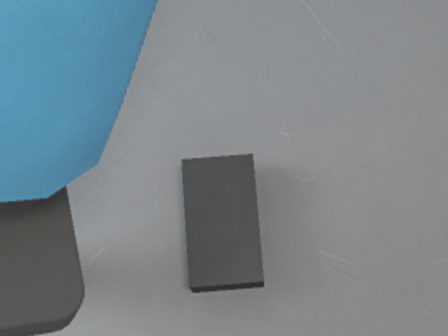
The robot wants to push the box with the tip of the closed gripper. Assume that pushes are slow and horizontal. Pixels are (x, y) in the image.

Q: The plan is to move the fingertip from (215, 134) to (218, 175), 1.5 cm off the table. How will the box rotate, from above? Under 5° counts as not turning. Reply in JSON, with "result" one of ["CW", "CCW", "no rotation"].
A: {"result": "no rotation"}
